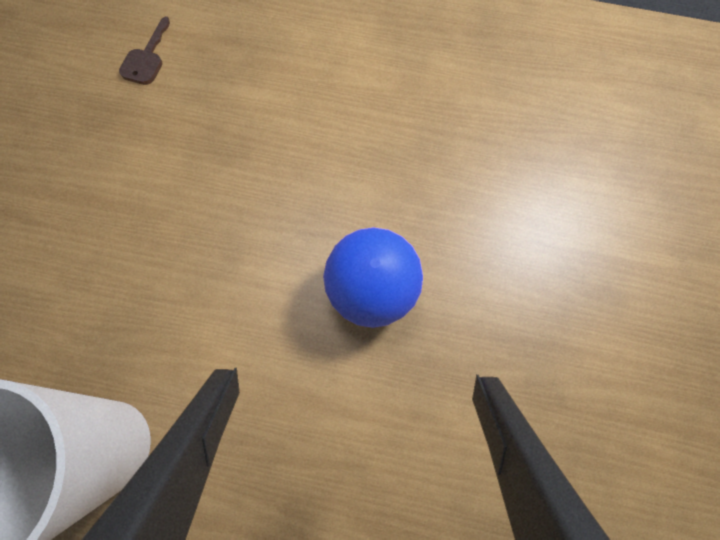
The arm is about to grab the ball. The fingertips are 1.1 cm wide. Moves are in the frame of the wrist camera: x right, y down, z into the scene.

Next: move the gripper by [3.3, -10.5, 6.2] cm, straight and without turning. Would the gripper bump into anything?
No.

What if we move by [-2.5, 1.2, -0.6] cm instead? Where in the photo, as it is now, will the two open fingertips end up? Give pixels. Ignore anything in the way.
[155, 423] and [401, 430]

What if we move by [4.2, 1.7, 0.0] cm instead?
[364, 429] and [599, 436]

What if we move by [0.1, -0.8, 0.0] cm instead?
[242, 355] and [477, 361]

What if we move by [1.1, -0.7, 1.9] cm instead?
[282, 348] and [489, 353]

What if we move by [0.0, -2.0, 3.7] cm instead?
[264, 308] and [450, 314]

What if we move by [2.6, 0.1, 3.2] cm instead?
[323, 363] and [515, 368]

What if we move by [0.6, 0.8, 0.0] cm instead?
[257, 403] and [492, 410]

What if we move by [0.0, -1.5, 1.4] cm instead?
[249, 330] and [463, 336]
